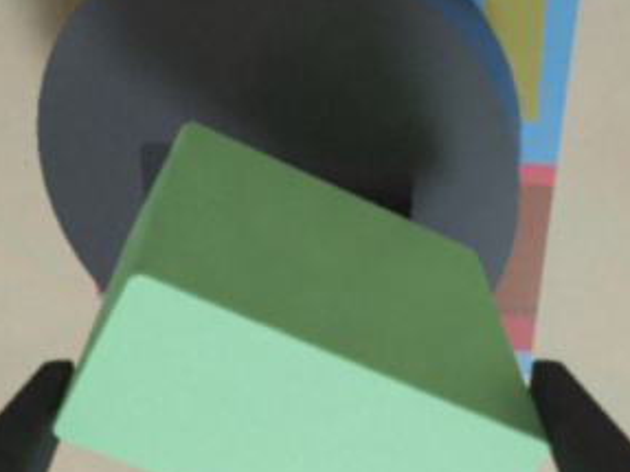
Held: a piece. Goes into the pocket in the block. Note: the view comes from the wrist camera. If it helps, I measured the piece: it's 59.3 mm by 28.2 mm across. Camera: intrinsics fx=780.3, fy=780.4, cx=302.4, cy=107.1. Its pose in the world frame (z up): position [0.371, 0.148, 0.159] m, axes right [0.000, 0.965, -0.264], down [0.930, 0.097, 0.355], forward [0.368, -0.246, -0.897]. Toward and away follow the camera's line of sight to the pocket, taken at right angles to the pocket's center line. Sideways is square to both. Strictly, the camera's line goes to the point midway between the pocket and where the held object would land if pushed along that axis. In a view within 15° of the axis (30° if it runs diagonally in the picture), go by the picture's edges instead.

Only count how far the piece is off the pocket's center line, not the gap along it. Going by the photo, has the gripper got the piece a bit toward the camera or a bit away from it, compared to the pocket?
A bit toward the camera, 11.7 mm.

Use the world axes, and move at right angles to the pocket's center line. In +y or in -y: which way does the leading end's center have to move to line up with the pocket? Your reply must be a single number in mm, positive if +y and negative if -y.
-12.8

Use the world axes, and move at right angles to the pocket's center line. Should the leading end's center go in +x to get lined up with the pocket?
yes

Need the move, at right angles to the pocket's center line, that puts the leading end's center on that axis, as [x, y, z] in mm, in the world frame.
[6.7, -12.8, 0.0]

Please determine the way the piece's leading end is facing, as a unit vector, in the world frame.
[0.00, -0.26, -0.96]

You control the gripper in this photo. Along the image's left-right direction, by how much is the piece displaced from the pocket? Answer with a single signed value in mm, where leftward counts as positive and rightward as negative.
-8.6 mm

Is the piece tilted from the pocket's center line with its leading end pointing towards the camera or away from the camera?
away

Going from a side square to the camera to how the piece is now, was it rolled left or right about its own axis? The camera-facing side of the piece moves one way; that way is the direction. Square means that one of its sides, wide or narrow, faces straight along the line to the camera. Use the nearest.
right

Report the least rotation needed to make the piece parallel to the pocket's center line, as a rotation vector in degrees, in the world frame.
[15, 0, 0]

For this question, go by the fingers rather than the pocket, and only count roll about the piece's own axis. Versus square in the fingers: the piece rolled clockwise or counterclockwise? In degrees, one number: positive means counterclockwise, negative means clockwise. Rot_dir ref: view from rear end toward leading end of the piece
-27

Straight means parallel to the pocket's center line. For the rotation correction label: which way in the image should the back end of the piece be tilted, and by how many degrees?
Left, 14°

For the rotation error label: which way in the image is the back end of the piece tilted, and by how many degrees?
Right, 14°

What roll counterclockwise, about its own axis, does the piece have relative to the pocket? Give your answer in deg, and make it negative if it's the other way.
-27

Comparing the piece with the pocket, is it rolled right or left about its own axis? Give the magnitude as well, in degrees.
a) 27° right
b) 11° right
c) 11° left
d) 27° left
a

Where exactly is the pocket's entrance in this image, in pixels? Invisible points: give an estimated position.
[271, 216]

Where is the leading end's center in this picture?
[302, 248]

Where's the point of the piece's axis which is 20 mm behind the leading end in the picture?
[302, 314]

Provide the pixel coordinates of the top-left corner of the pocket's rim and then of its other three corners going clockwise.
[138, 140], [414, 172], [407, 295], [148, 254]

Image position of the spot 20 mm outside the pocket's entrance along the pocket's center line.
[240, 266]

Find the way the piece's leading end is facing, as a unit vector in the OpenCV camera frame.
[0.00, -0.37, 0.93]

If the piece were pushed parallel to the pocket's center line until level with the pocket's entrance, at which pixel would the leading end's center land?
[329, 196]
